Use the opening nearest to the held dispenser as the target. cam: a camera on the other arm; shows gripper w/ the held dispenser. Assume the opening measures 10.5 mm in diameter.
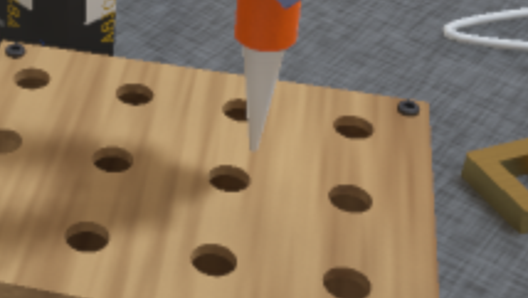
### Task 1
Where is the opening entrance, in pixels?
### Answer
x=229, y=178
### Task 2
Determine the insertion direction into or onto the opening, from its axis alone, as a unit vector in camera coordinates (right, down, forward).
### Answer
[0.00, 0.82, 0.58]
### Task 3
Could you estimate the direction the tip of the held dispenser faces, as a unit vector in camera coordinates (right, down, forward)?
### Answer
[0.01, 0.88, 0.48]
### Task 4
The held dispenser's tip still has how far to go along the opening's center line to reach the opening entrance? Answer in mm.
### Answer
9.1 mm
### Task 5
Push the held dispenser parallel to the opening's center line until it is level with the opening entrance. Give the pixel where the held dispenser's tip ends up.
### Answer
x=249, y=178
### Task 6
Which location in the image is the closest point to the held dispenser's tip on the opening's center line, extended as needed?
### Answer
x=232, y=149
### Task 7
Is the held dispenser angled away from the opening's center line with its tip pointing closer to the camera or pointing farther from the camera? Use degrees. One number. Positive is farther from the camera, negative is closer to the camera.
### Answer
-6
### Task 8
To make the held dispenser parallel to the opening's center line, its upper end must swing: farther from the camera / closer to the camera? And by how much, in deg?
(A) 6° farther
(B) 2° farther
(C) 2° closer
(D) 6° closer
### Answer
D
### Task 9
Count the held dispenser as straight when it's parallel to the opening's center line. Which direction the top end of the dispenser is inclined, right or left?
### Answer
It is inclined to the left.
